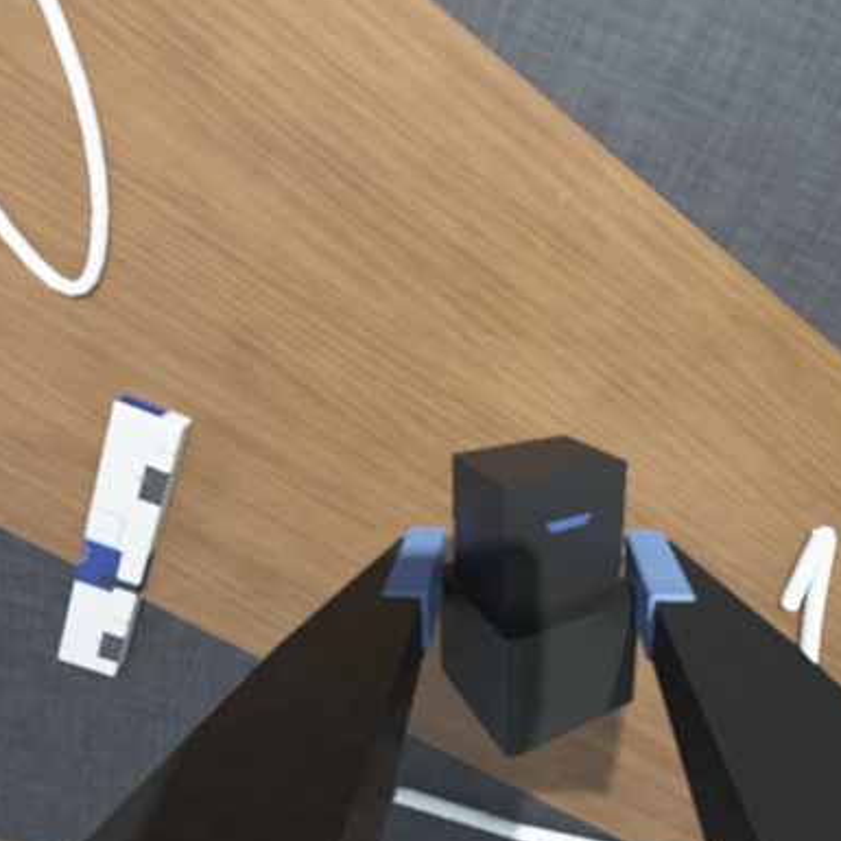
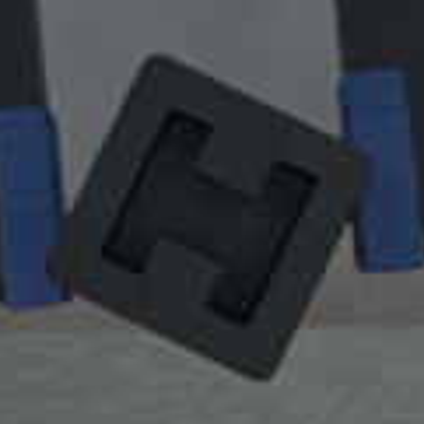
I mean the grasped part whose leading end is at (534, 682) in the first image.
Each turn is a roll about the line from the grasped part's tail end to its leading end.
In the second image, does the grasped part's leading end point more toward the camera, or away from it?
Toward
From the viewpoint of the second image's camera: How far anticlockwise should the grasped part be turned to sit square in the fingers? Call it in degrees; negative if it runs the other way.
+32
